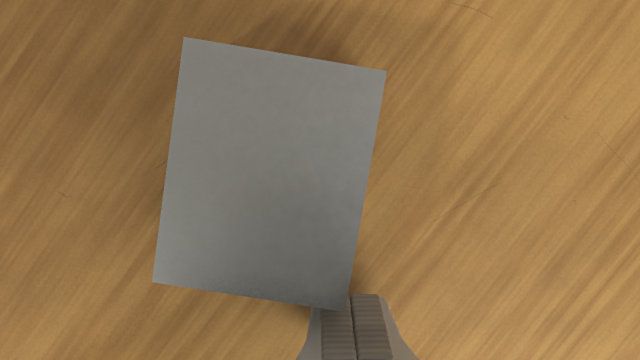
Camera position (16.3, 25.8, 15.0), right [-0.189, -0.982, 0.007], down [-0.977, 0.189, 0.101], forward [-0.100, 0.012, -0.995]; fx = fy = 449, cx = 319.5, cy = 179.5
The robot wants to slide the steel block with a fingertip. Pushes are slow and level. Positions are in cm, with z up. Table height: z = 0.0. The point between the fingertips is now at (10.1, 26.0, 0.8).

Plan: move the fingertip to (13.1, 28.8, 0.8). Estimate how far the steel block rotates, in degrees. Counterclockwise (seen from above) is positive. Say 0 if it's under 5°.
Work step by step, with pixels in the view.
The push goes from (349, 321) to (247, 249).
In the view, it goes mostly left.
The center of mass is at (272, 173).
The push's line passes below the center of mass.
Pushing left, below the center of mass, turns it clockwise.
Answer: -23
